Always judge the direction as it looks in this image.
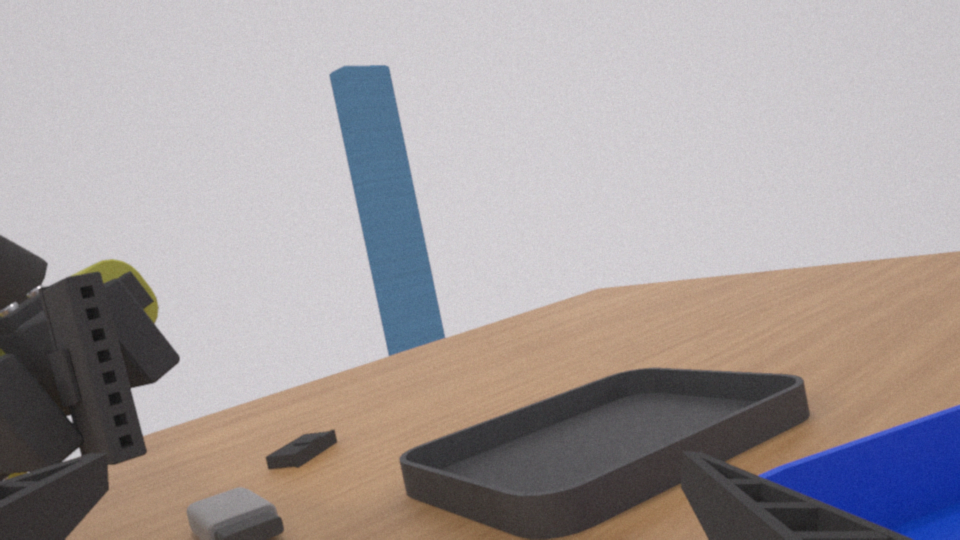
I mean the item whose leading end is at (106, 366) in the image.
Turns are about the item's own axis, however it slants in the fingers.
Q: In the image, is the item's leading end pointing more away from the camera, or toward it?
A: Toward

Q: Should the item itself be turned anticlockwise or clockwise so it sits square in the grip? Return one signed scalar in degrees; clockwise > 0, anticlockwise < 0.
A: -24
